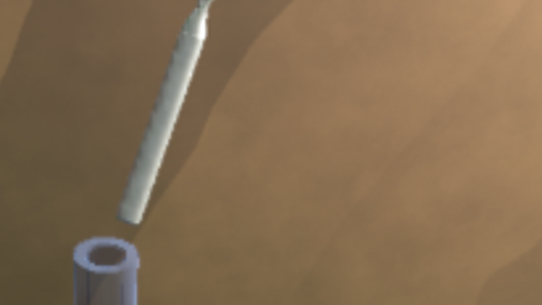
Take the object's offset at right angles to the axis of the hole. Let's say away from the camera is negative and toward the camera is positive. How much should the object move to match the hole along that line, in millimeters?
+1.9 mm

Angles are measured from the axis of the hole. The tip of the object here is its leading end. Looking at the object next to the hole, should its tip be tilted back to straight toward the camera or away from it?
Its tip should be tilted back away from the camera.

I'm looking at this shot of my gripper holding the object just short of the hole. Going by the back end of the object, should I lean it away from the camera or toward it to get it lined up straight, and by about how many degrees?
Toward the camera, 26°

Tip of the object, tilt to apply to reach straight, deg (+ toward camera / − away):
-26°

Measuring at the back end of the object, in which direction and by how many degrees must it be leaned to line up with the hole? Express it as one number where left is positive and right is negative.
+19°

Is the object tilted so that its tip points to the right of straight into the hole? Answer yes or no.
no

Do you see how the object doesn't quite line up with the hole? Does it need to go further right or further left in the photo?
It needs to go further left.
